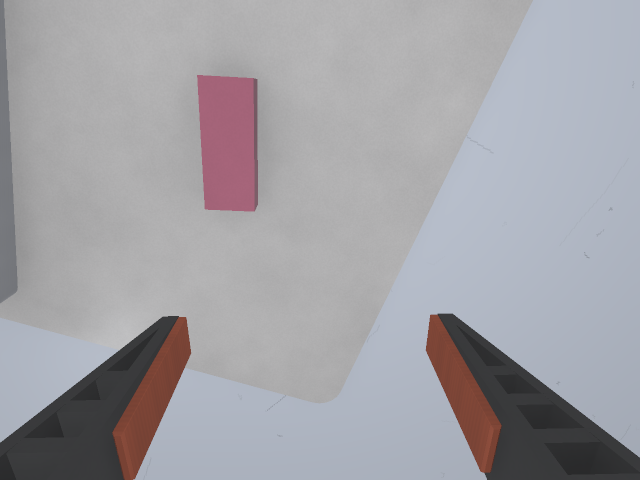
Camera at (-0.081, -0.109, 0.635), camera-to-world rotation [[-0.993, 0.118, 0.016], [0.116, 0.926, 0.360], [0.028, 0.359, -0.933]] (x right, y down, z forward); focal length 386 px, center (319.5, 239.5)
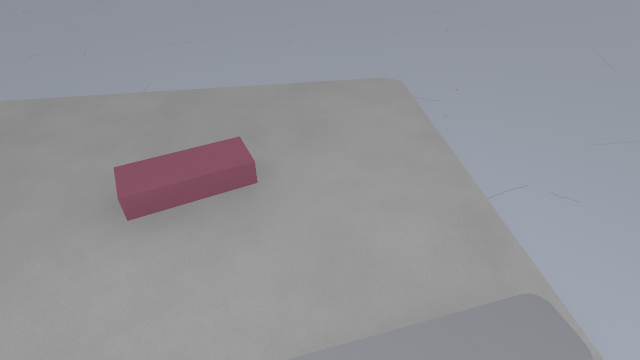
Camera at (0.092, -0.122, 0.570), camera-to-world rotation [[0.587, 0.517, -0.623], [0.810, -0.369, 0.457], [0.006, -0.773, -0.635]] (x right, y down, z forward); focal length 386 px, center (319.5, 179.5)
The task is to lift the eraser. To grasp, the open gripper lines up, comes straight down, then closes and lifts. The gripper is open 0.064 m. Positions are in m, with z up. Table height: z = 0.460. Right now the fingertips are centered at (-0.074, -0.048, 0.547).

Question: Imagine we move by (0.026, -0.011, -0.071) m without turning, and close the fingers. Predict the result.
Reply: The fingers miss it, and close on air.

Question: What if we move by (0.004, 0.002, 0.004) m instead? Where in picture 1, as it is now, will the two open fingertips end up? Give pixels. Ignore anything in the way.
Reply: (172, 353) and (417, 350)
